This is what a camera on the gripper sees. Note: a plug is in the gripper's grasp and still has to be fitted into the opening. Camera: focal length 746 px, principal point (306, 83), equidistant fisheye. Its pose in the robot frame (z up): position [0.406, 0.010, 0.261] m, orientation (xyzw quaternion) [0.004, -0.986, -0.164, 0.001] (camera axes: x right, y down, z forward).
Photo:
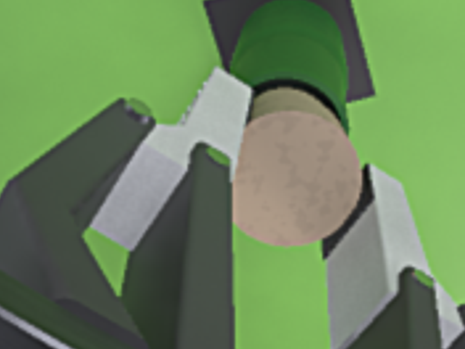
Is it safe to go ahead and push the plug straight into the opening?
No. Swing the plug's rear end 3 degrees left and 6 degrees farther from the camera, pivoting on its leading end. Then push it straight in.
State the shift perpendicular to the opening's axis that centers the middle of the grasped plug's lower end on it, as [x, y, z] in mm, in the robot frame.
[0.0, 0.0, 0.0]
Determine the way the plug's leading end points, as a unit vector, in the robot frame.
[0.06, 0.10, -0.99]
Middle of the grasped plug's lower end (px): (284, 135)
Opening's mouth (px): (284, 133)
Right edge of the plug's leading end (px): (332, 137)
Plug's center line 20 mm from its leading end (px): (287, 160)
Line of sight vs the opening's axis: 23 degrees
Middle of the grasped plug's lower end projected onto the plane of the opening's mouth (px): (284, 133)
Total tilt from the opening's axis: 7 degrees
